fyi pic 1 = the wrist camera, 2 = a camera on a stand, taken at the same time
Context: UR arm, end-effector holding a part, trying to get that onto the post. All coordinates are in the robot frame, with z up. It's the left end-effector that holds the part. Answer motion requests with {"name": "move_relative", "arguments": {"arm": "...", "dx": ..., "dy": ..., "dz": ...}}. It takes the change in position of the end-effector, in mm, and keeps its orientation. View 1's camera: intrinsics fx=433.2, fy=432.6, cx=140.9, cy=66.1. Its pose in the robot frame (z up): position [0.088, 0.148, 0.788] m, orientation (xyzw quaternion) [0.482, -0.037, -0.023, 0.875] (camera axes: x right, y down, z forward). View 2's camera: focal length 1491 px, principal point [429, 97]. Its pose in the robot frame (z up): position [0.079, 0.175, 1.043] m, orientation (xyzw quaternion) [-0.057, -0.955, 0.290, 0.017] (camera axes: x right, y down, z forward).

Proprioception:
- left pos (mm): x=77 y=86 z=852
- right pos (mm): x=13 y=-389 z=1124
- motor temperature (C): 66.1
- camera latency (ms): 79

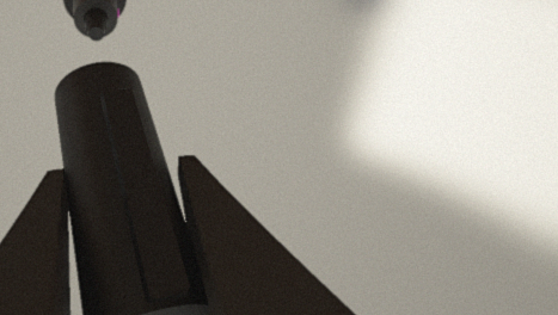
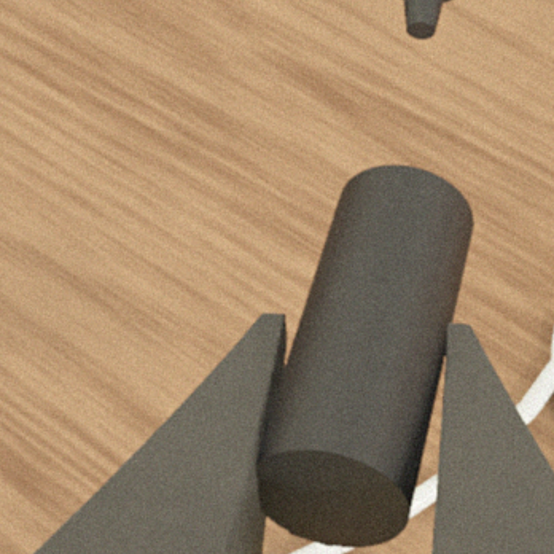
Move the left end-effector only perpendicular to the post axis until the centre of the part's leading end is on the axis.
{"name": "move_relative", "arguments": {"arm": "left", "dx": 0, "dy": 0, "dz": 2}}
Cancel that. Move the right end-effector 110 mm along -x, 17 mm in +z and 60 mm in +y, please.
{"name": "move_relative", "arguments": {"arm": "right", "dx": -110, "dy": 60, "dz": 17}}
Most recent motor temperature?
66.1 C
